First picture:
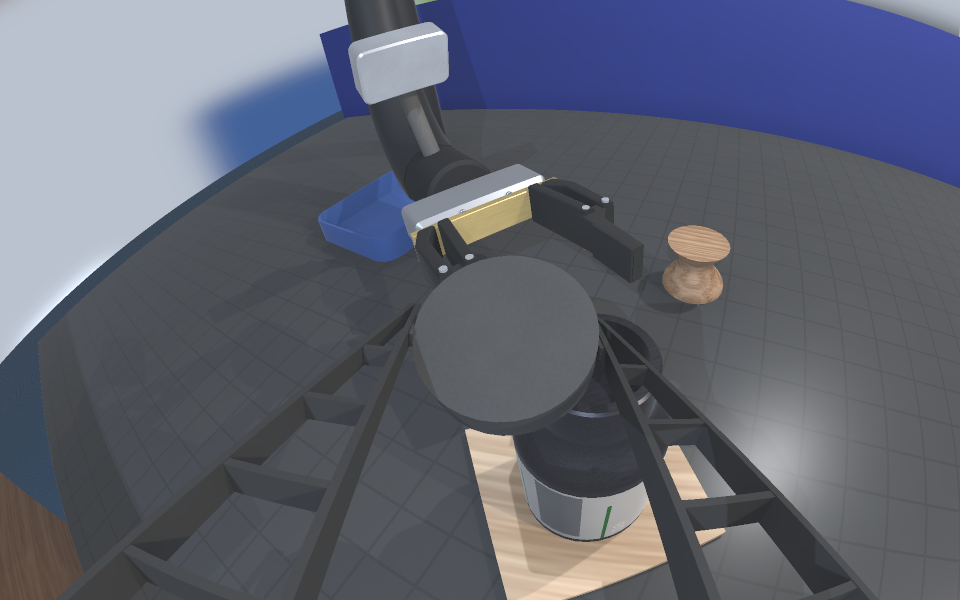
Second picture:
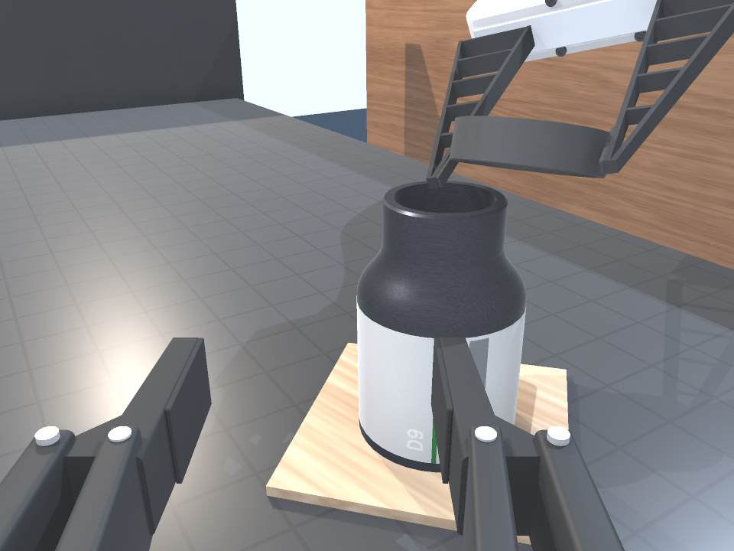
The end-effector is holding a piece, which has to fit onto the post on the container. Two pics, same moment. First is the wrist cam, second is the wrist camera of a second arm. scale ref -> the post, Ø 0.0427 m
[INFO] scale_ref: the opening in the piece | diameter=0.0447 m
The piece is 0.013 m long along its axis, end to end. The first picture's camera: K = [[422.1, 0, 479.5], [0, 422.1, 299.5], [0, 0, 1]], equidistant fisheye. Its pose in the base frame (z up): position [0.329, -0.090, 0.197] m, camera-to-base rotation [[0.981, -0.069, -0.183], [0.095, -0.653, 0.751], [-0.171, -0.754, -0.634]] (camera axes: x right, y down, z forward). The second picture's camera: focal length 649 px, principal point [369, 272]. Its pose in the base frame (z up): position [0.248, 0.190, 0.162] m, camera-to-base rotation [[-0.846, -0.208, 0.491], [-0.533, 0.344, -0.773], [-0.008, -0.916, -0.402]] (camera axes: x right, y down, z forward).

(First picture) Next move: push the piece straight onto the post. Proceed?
Not yet. Tilt the piece's upper end 17° further from the camera, pivoting on its bottom. Shift the piece 25.6 mm to the right and 5.4 mm further from the camera. Then push it straight on.
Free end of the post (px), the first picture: [595, 358]
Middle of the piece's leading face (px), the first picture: [509, 352]
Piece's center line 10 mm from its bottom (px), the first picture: [505, 336]
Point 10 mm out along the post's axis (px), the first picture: [596, 336]
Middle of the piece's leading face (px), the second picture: [525, 168]
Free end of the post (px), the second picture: [444, 196]
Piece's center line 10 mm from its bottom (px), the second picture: [530, 137]
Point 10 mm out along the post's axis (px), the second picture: [445, 168]
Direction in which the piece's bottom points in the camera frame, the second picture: [-0.12, 0.98, 0.15]
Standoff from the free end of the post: 11.8 mm
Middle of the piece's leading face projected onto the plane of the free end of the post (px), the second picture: [522, 203]
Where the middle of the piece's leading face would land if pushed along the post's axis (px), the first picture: [513, 378]

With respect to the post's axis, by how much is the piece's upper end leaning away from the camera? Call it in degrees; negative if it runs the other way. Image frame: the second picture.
16

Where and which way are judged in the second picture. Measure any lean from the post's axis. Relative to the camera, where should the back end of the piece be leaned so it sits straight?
Toward the camera

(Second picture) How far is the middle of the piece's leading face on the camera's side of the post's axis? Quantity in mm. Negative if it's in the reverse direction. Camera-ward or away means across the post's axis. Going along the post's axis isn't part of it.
4.0

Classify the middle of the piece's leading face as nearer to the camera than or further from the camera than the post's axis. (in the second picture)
Nearer
